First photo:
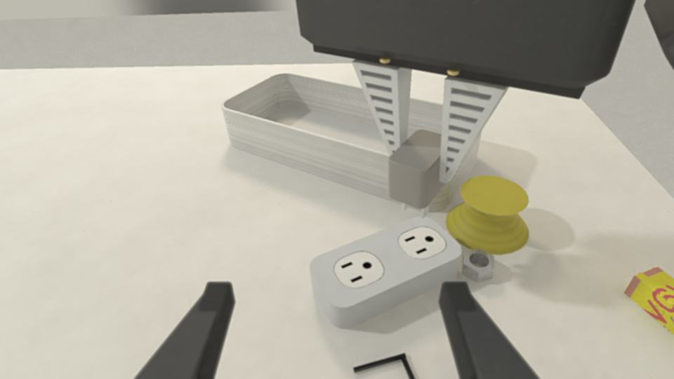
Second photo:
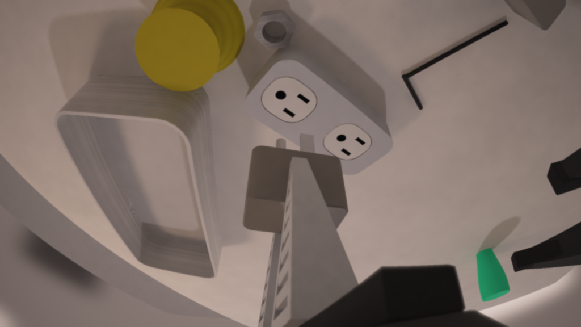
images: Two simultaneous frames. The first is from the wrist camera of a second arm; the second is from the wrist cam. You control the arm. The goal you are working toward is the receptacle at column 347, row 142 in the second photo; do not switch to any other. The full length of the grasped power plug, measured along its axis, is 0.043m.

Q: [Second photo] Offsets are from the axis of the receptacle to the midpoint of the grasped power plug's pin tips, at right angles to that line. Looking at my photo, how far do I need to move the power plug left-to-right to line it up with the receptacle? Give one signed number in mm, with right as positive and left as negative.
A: +29.8 mm

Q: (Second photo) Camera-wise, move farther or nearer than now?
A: Farther

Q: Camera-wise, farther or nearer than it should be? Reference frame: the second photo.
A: Nearer

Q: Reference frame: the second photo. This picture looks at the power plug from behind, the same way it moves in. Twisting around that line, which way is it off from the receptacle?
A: Counterclockwise.

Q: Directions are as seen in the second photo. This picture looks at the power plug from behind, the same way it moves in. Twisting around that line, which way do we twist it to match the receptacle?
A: Clockwise.

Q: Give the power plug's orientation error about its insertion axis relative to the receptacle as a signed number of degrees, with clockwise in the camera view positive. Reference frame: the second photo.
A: -27°
